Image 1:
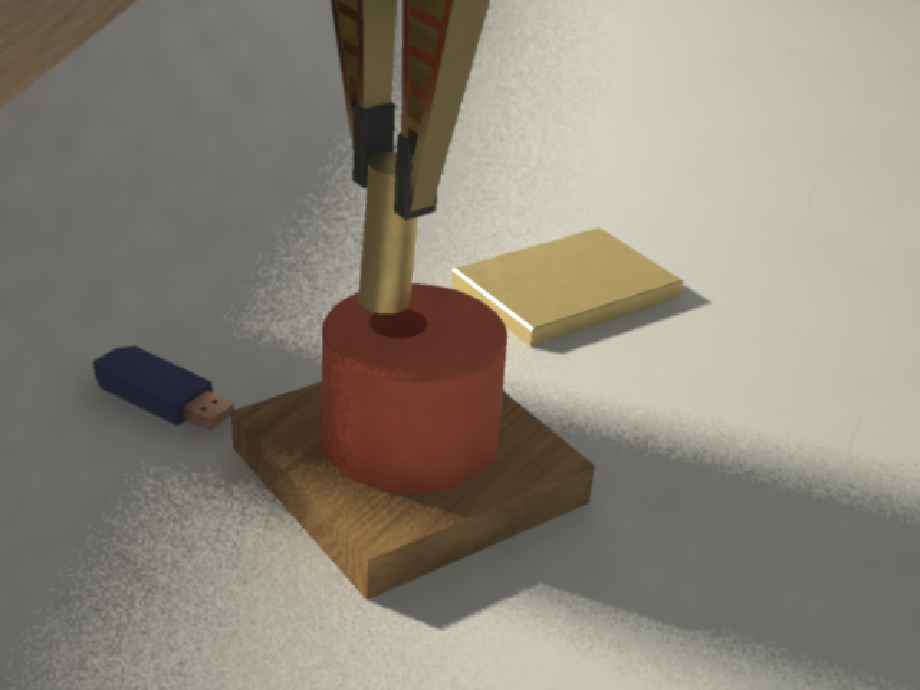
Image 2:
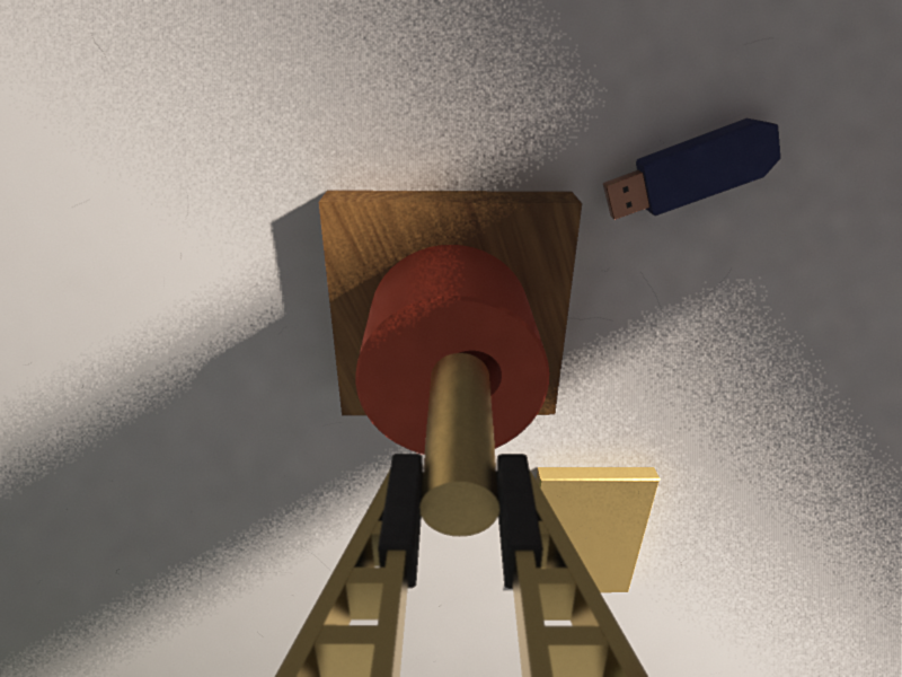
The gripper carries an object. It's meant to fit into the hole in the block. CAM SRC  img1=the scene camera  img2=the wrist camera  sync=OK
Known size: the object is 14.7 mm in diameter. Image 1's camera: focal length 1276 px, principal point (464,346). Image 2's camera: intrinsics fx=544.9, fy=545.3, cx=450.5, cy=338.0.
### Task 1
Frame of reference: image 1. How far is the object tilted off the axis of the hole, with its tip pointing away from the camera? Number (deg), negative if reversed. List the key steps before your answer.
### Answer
If it were straight, the object would be seen about 59° from end-on
It's seen about 59° from end-on
Its rear end leans 59 - 59 = 0°
So: 0

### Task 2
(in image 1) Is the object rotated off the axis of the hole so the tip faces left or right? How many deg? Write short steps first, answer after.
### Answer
Tip at (384,299)
30 mm back along its center line: (392,205)
If it were straight, that would be at (387,204)
The difference has a component of 5.4 px right
At about 3.69 px/mm, that's 5.4 / 3.69 = 1.5 mm
Its rear end leans asin(1.5 / 30) = 3° that way, so its tip points left
So: left, 3 degrees

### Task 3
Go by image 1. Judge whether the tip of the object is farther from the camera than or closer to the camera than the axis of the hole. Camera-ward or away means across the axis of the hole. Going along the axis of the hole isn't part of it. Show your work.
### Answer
Image 1: tip at (384,299), hole at (398,322)
Image 2: tip at (460,377), hole at (470,377)
Let g be the gap along the axis, d the offset away from image 1's camera, and s the offset to the right in image 1
s ≈ -4.3 mm
In image 1 it looks 6.3 mm out along the axis: 0.85 g + 0.52 d = 6.3
In image 2 it looks -2.7 mm across the axis (right is positive): 0.77 d - 0.64 s = -2.7
Solving: g = 11.7 mm, d = -7.1 mm
So: closer
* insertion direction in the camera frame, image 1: [-0.06, 0.84, 0.54]
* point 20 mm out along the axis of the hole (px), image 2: (475,421)
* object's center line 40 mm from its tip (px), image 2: (459,500)
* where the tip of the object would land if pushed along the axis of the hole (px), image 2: (458,353)
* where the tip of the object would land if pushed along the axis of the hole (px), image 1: (382,335)

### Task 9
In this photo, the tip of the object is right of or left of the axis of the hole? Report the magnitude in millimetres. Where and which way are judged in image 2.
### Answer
left, 2.9 mm

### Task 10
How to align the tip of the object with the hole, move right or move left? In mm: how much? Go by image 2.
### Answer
right, 2.9 mm
